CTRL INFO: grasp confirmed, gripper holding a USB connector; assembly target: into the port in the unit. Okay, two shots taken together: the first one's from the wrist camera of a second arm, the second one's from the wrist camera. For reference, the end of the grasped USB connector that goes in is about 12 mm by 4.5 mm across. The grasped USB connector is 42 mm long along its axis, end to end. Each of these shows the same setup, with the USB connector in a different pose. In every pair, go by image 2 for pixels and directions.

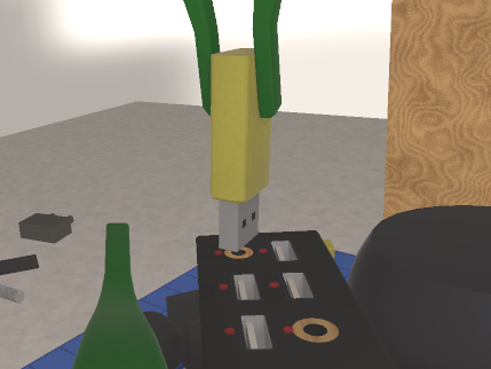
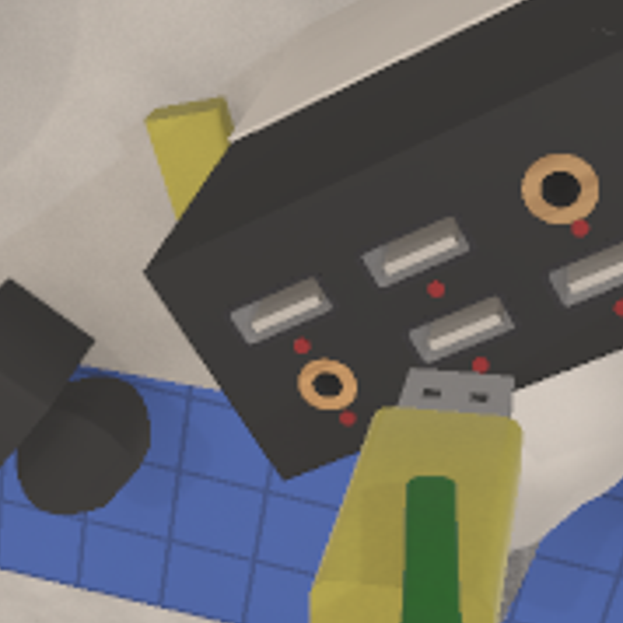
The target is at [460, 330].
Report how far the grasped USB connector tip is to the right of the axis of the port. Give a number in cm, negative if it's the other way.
0.13

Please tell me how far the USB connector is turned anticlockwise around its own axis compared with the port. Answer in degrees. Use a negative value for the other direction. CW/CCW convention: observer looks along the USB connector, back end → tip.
-28.8

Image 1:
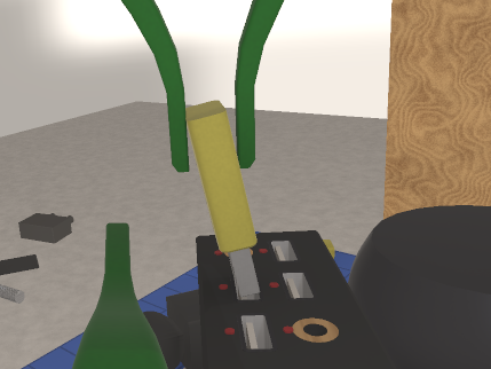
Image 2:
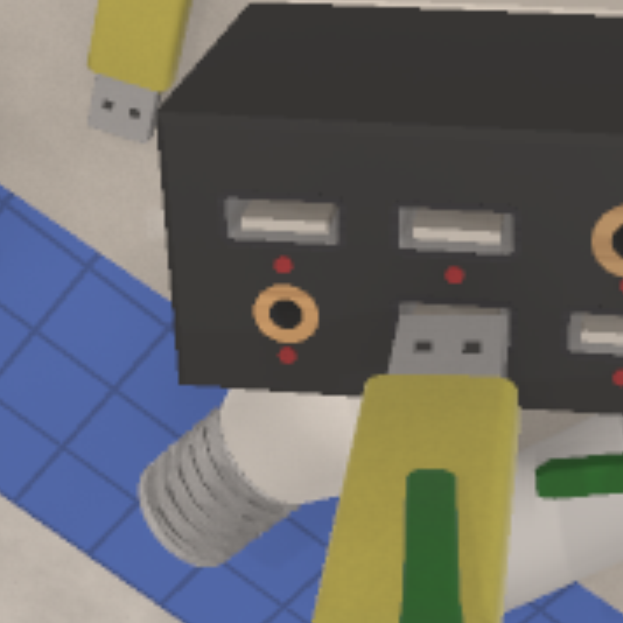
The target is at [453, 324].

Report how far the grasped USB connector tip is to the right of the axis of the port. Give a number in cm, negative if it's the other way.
0.02

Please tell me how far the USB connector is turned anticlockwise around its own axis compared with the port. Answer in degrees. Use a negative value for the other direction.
3.6

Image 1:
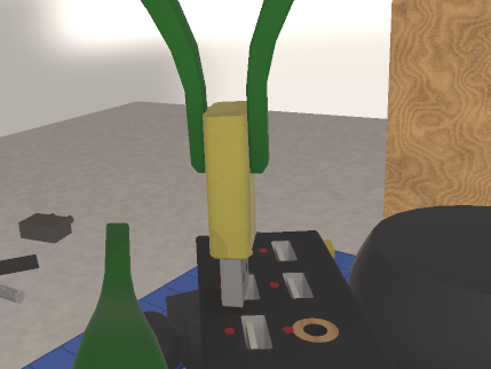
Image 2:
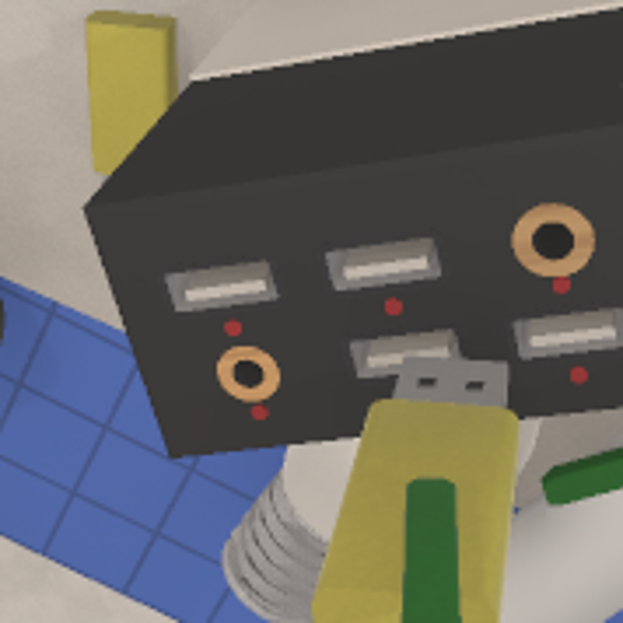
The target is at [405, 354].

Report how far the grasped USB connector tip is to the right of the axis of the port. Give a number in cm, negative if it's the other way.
0.61

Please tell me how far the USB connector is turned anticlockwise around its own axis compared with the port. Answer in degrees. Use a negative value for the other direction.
-12.6

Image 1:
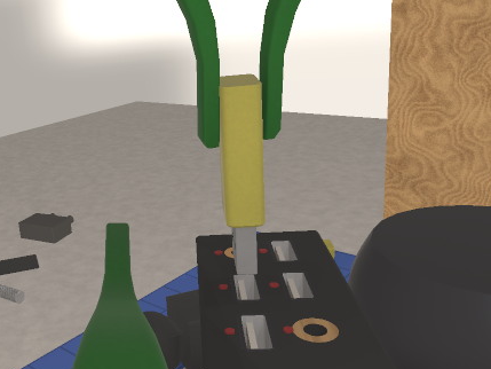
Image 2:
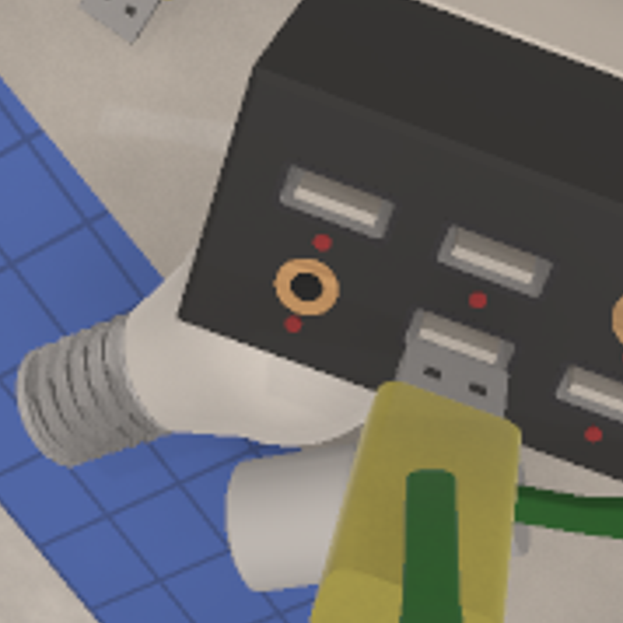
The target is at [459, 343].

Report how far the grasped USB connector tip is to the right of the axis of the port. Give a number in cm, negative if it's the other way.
-0.01

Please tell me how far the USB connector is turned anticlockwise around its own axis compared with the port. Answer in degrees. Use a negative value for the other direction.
0.0
